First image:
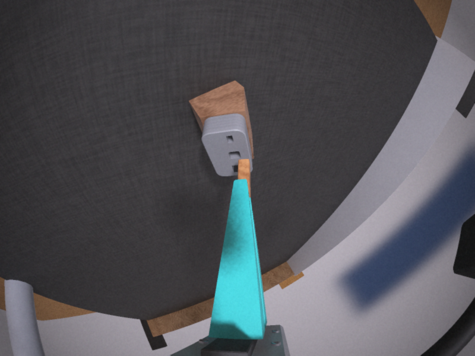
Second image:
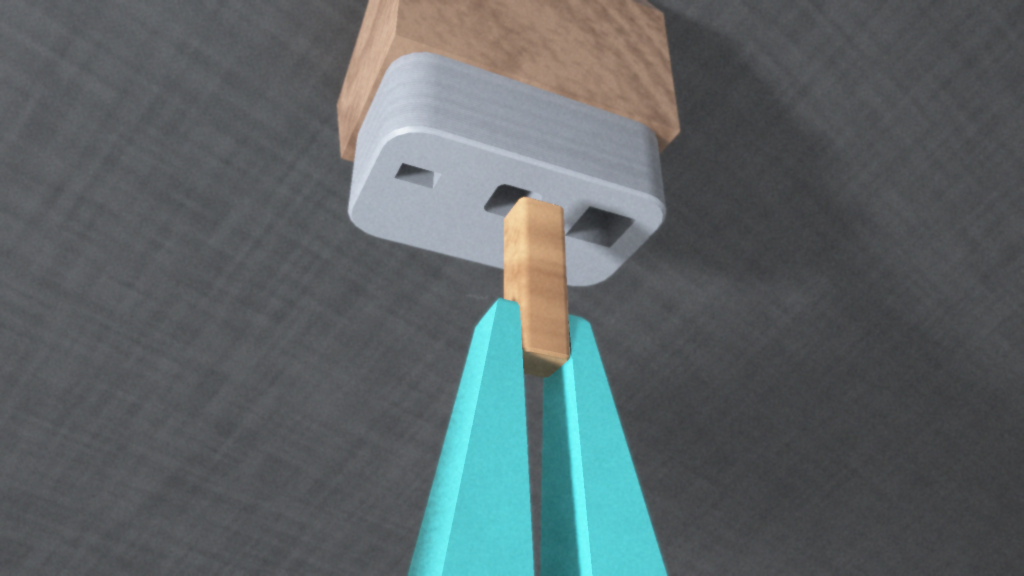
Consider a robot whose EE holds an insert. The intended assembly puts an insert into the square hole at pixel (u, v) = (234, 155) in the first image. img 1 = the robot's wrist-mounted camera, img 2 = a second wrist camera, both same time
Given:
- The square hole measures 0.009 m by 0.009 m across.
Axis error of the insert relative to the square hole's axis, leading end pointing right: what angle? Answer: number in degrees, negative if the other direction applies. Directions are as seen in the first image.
2
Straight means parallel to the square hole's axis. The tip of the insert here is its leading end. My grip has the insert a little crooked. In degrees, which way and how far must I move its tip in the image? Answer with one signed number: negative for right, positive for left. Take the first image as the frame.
2°
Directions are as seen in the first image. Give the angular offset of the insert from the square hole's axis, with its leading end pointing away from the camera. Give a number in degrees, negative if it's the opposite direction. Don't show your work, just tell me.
-1
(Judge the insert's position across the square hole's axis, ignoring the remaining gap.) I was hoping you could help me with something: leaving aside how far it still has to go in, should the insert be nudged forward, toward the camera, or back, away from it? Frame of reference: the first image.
back
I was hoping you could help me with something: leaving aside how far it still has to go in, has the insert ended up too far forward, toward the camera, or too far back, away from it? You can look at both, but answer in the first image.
forward
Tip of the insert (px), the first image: (244, 162)
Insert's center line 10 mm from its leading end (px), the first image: (244, 172)
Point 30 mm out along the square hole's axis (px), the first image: (234, 187)
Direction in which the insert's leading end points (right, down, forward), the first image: [0.03, -0.85, 0.53]
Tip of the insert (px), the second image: (533, 213)
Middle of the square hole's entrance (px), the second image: (512, 202)
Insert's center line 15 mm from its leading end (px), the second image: (535, 286)
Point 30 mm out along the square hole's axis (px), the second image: (513, 343)
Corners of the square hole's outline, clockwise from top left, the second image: (500, 182), (544, 195), (524, 222), (481, 210)
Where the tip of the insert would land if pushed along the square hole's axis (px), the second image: (532, 180)
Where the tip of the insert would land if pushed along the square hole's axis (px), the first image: (244, 154)
